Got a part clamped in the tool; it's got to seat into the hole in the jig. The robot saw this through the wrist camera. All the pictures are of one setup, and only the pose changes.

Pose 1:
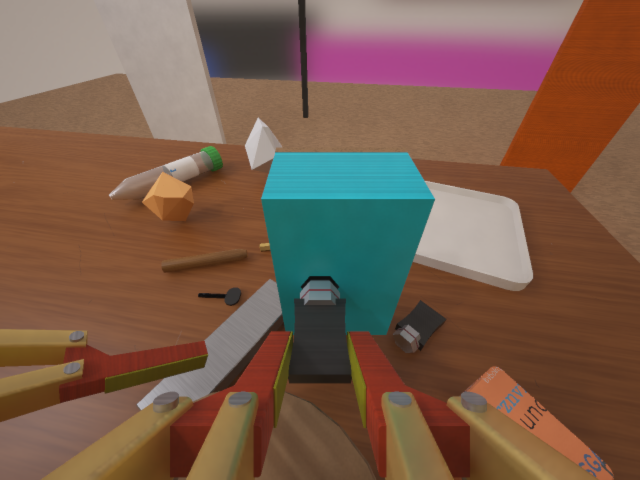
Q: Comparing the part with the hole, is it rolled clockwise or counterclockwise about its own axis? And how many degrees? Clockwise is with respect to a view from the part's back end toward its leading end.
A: 0°

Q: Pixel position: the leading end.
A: [319, 290]

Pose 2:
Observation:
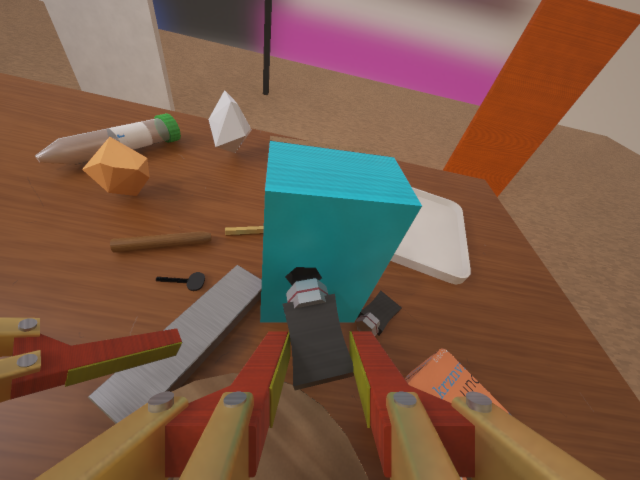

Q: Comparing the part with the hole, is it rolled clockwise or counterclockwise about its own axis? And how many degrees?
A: counterclockwise, 10°

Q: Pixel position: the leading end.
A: [306, 288]

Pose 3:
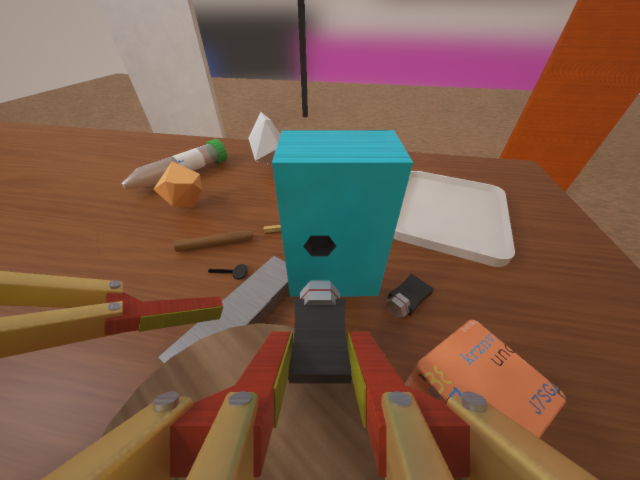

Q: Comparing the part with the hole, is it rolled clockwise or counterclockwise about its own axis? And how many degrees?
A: 0°

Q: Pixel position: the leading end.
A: [320, 290]

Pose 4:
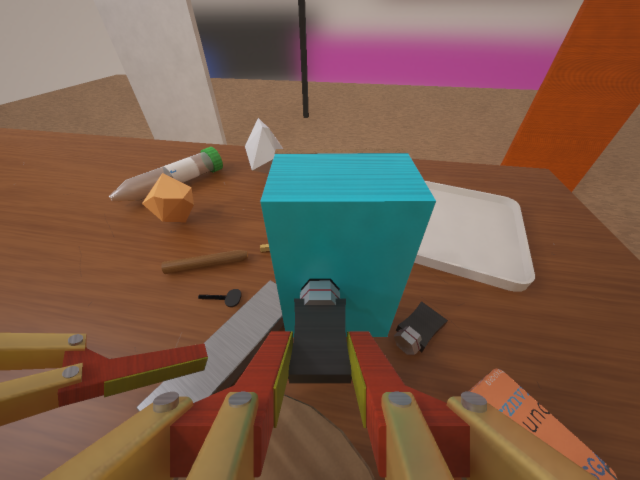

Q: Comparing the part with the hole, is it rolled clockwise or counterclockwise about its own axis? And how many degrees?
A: 0°

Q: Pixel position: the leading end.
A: [320, 290]

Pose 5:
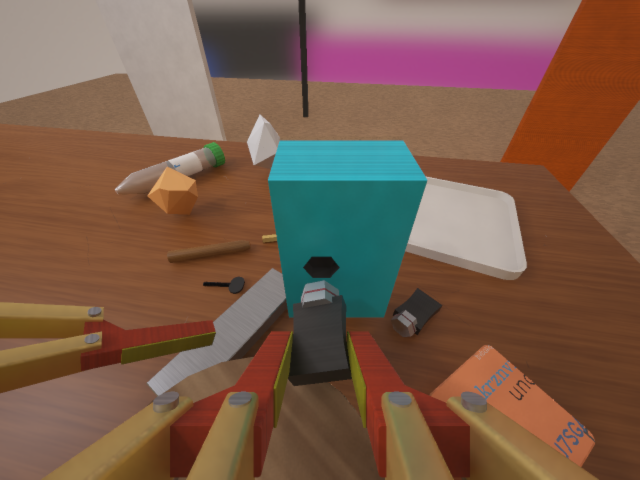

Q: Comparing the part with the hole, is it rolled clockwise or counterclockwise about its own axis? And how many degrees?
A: counterclockwise, 16°

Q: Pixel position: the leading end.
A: [319, 292]

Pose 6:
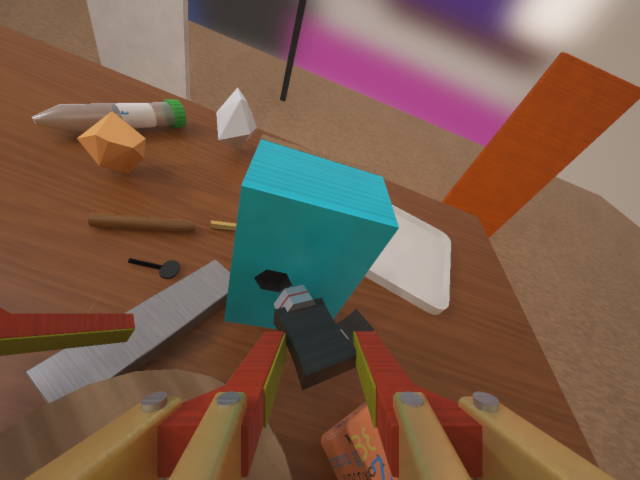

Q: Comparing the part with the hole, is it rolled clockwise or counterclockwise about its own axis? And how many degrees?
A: counterclockwise, 6°

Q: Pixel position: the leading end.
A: [292, 298]

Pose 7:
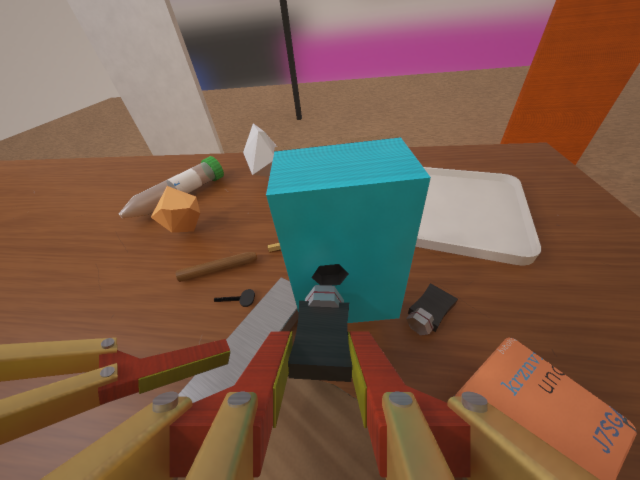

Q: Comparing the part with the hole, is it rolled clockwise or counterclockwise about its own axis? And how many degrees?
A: clockwise, 5°

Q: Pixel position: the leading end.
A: [324, 297]

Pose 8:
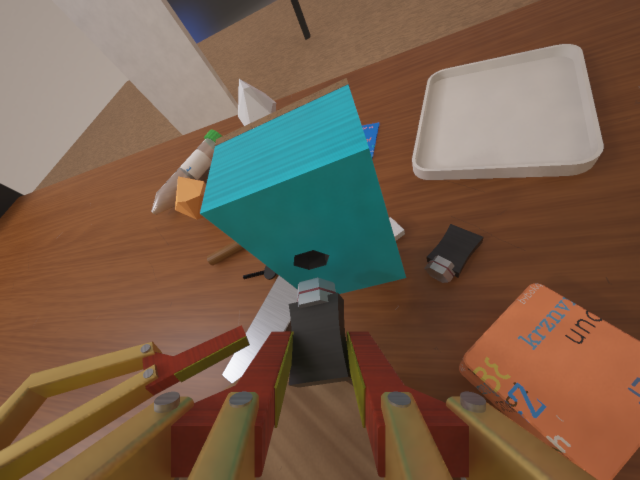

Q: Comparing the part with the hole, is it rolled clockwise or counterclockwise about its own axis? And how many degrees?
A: clockwise, 1°

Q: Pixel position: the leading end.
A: [315, 286]
